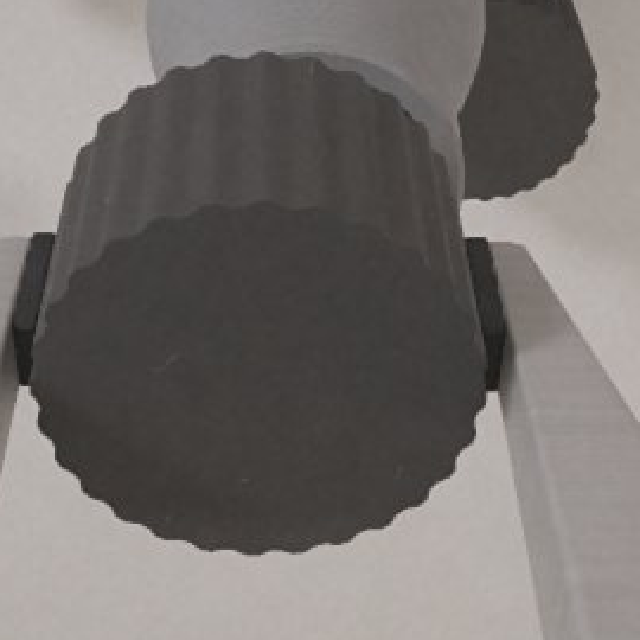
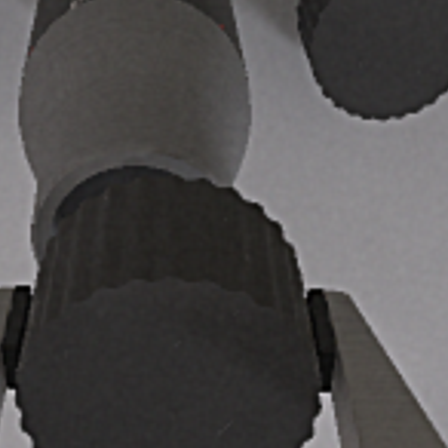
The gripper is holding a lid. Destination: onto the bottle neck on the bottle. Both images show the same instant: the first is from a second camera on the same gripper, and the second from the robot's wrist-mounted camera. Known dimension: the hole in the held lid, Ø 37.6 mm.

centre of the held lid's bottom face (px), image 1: [259, 230]
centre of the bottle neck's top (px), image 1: [310, 188]
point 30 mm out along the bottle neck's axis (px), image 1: [306, 336]
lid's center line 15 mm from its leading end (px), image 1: [258, 312]
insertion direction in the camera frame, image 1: [0.05, -0.58, 0.82]
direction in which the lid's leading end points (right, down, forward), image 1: [0.02, -0.60, 0.80]
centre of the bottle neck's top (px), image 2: [135, 242]
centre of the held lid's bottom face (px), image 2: [169, 294]
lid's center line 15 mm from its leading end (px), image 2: [168, 349]
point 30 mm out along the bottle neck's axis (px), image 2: [136, 352]
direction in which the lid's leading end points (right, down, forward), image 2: [0.02, -0.60, 0.80]
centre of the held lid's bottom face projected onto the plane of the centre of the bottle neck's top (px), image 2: [167, 250]
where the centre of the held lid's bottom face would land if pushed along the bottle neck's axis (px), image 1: [264, 173]
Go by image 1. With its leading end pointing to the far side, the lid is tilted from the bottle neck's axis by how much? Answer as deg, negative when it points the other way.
-2
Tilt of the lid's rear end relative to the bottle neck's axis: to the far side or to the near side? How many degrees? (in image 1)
far side, 2 degrees
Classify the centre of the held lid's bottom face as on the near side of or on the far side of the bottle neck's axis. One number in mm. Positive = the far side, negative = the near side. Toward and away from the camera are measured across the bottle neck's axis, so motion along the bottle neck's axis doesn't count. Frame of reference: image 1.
-1.7
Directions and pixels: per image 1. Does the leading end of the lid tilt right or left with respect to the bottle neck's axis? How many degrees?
left, 2 degrees
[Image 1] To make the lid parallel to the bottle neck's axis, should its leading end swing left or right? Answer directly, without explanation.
right
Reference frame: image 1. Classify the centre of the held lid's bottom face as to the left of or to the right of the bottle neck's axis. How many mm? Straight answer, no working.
left, 5.5 mm
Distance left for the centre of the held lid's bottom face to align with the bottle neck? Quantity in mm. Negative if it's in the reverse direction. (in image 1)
-5.5
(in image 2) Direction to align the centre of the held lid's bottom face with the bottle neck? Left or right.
left
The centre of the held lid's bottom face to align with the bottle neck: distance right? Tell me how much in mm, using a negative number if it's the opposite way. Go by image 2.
-5.4
